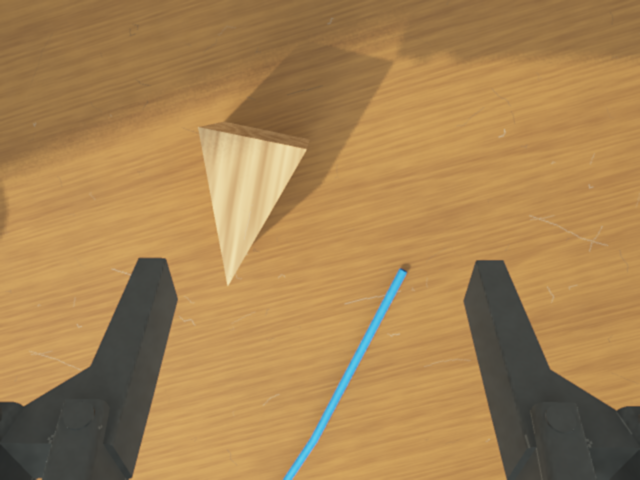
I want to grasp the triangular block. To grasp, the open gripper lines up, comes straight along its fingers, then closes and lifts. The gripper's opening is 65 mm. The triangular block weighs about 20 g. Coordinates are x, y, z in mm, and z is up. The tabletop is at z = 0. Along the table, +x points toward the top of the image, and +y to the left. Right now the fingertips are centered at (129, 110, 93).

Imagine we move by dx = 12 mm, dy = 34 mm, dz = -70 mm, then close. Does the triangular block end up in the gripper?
Yes
